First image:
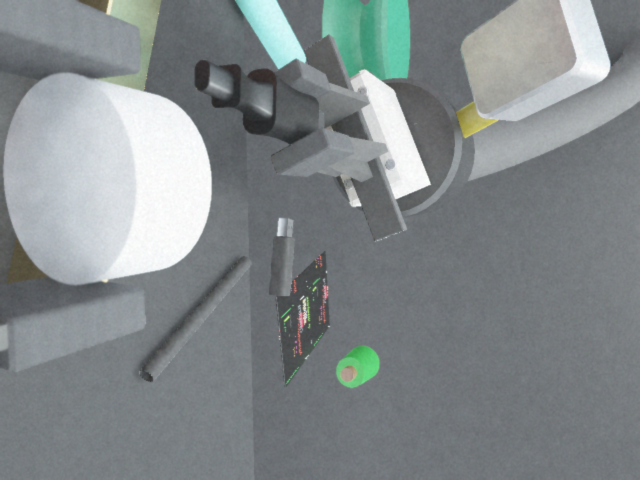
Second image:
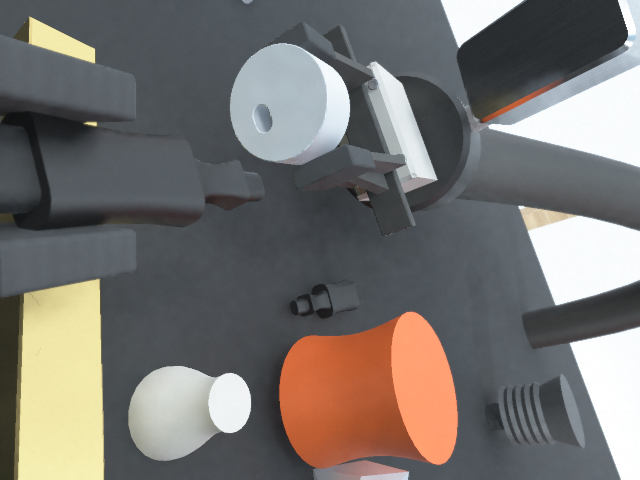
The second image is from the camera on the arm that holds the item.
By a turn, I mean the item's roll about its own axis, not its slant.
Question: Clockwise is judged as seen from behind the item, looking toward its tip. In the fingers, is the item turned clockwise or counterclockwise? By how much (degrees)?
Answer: Counterclockwise, 24 degrees
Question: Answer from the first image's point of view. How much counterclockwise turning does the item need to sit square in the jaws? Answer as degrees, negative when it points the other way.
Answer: 24
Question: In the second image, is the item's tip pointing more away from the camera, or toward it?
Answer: Away
